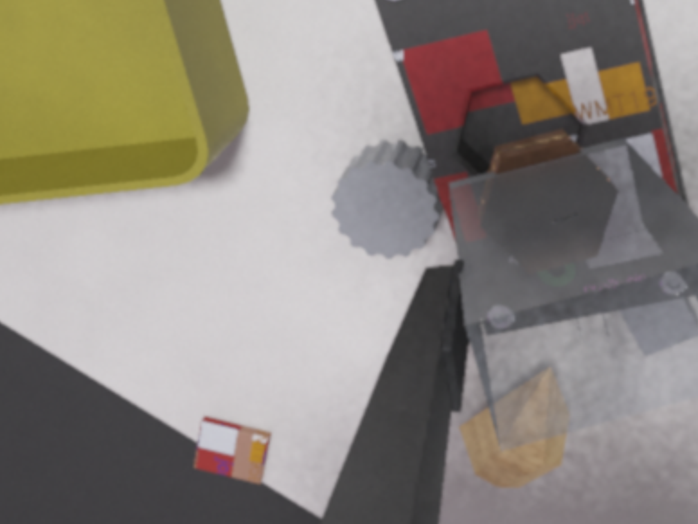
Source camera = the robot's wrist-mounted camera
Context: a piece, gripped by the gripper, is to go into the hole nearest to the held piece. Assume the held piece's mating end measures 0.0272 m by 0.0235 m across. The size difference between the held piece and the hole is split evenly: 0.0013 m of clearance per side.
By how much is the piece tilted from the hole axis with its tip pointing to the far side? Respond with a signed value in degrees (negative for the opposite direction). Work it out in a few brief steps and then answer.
Tip at (542, 191)
50 mm back along its center line: (579, 273)
If it were straight, that would be at (520, 319)
The difference has a component of 52.5 px to the near side
At about 5.54 px/mm, that's 52.5 / 5.54 = 9.5 mm
Its rear end leans asin(9.5 / 50) = 11° that way, so its tip points to the far side
So: 11

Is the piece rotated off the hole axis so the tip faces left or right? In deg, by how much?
left, 8°

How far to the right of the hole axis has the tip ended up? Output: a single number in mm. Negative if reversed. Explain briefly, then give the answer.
Tip at (542, 191), hole at (518, 139)
Gap along the axis ≈ 27.3 mm
Pushed straight in, it lands at (550, 142)
Its miss has a component of 31.8 px right
Scale that way ≈ 4.42 px/mm
Offset = 31.8 / 4.42 = 7.2 mm
So: 7.2

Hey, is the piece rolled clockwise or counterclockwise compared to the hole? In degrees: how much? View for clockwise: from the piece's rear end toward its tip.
clockwise, 2°
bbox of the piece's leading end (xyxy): [482, 133, 601, 248]
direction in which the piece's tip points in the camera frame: [-0.14, -0.29, 0.95]
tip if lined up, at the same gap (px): (506, 187)
